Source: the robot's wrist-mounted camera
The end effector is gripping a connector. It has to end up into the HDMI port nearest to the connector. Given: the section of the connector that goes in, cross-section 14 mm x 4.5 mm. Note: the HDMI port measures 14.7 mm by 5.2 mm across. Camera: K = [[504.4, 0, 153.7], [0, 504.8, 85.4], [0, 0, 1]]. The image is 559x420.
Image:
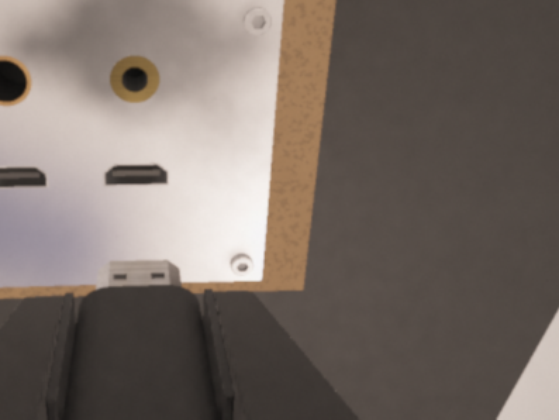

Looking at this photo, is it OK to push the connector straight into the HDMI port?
Yes. It's lined up and straight, so push it straight in.

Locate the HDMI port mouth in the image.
(136,174)

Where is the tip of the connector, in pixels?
(138,270)

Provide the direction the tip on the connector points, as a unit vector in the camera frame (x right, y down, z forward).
[-0.04, -0.32, 0.95]

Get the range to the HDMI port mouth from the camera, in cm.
12.1 cm

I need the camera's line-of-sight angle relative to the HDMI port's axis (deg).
29 degrees

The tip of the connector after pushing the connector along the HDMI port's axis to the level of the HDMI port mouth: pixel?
(137,174)

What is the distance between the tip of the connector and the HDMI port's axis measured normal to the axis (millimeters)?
0 mm
